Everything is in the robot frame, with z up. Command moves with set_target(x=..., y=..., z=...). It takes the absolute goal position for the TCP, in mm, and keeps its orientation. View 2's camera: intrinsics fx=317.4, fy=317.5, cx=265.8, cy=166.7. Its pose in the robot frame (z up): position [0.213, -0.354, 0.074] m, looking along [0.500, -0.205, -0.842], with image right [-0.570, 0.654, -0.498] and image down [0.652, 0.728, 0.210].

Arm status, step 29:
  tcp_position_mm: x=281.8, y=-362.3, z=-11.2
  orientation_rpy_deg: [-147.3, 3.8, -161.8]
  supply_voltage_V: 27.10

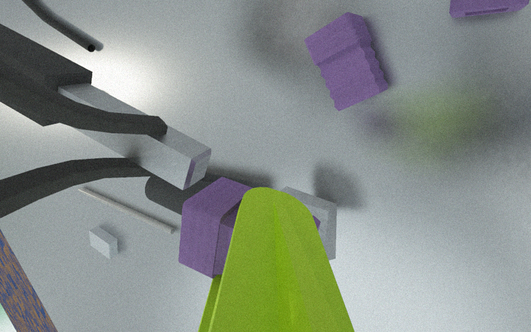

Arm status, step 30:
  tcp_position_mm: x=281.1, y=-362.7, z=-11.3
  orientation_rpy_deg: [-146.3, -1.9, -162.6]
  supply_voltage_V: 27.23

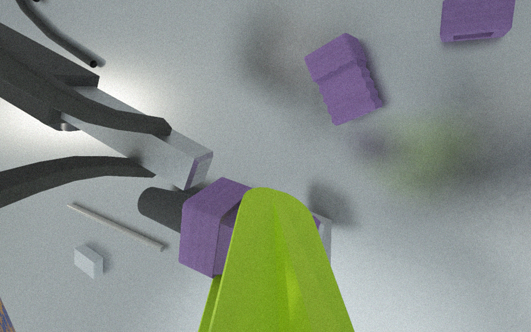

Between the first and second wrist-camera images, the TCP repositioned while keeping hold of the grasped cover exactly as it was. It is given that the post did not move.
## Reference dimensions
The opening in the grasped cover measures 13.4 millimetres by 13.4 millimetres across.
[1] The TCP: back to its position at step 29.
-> set_target(x=281.8, y=-362.3, z=-11.2)
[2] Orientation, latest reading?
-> [-146.3, -1.9, -162.6]
